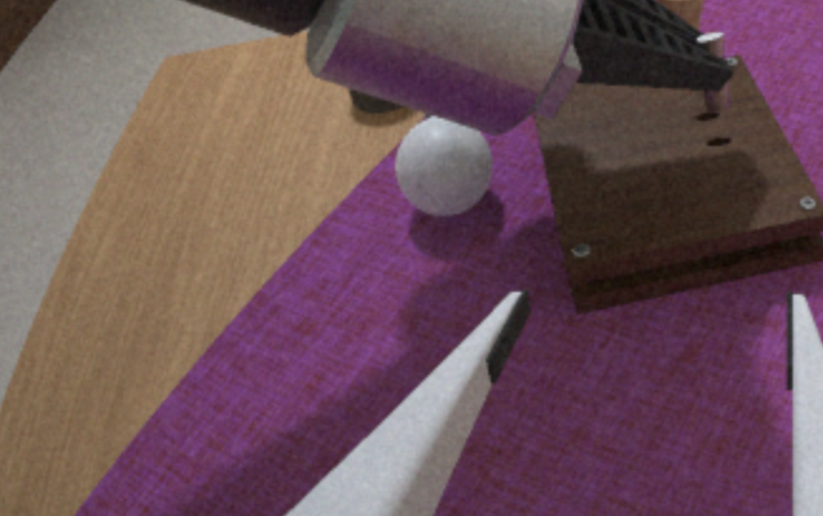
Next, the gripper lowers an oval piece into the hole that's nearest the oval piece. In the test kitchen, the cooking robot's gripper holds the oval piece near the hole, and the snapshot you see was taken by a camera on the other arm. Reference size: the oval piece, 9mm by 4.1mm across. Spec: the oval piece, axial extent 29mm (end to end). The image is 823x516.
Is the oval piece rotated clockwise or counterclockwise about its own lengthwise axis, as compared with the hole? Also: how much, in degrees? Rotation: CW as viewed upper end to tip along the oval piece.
Can't tell exactly from this view: somewhere between 3° clockwise and 35° counterclockwise. A closer look or another angle would help.
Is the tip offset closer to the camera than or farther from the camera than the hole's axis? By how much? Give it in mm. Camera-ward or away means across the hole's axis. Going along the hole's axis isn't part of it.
0.1 mm farther
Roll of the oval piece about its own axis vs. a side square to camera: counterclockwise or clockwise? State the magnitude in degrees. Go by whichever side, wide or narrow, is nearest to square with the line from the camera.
Unclear from this view: somewhere between 1° clockwise and 37° counterclockwise. I'd look again from closer, or from another side.
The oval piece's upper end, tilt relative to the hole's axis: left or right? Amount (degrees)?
5° left
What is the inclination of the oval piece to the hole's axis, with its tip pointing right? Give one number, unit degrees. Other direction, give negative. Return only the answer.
5
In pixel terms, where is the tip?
[718, 109]
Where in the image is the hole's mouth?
[718, 141]
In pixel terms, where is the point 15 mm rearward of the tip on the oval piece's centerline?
[714, 73]
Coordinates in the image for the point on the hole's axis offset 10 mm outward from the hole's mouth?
[718, 118]
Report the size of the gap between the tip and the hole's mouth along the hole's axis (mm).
13.9
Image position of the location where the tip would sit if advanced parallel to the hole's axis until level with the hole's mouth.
[718, 141]
